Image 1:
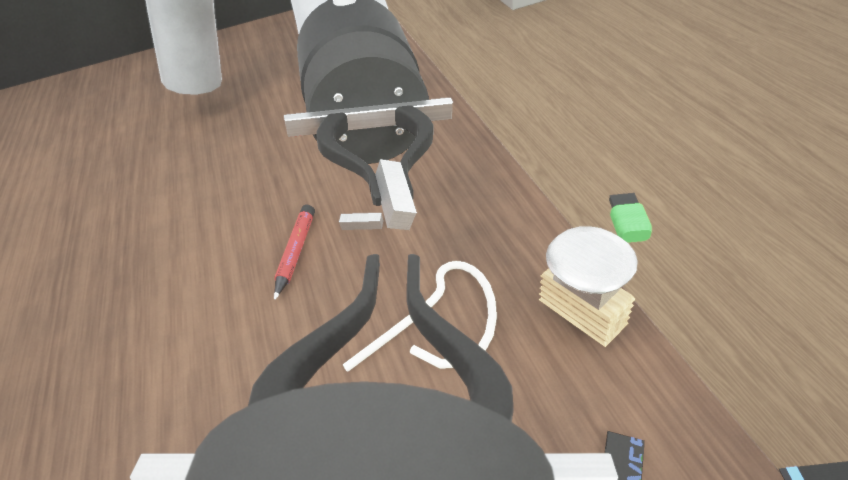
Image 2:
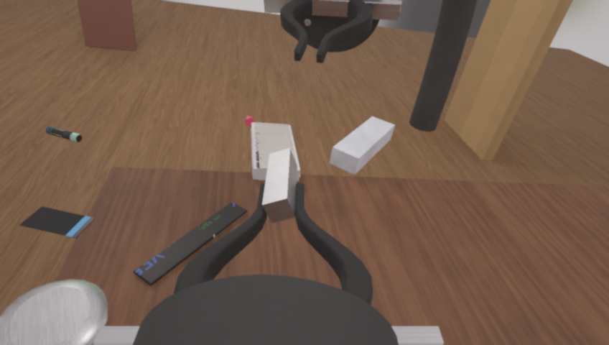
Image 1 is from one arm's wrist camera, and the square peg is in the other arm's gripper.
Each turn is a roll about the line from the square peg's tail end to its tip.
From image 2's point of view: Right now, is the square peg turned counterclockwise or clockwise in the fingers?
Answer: Counterclockwise
